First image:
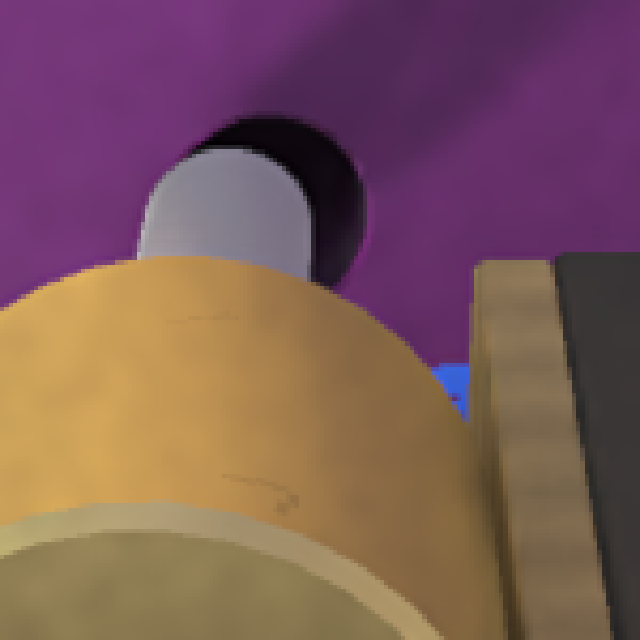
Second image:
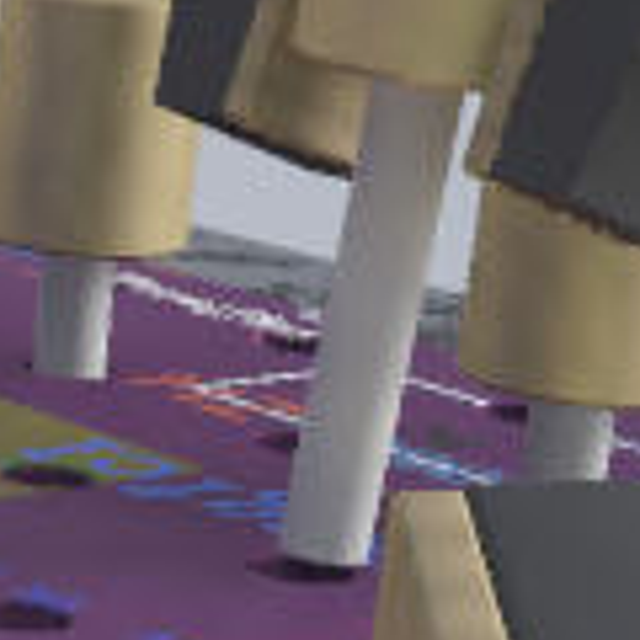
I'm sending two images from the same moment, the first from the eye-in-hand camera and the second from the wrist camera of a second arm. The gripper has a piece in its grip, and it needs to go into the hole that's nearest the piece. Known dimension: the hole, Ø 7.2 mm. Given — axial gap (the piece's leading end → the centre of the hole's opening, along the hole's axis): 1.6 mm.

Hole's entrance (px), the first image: (267, 217)
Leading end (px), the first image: (227, 230)
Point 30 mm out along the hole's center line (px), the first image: (296, 457)
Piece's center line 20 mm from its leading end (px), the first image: (204, 408)
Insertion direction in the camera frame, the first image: [0.02, -0.34, 0.94]
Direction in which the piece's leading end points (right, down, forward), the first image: [0.07, -0.38, 0.92]
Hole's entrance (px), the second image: (301, 568)
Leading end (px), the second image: (322, 550)
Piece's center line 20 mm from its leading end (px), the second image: (382, 259)
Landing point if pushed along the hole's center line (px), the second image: (319, 573)
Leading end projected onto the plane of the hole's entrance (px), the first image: (227, 220)
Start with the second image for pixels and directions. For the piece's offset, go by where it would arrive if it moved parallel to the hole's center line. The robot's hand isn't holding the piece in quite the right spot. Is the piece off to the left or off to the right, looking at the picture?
It's off to the right.
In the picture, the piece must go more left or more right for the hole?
More left
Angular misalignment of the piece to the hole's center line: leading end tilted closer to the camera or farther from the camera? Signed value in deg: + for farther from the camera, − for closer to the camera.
0
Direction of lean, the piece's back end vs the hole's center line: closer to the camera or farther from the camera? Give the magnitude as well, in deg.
0°
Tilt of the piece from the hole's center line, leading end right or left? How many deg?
4° left
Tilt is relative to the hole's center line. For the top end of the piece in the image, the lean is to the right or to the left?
right
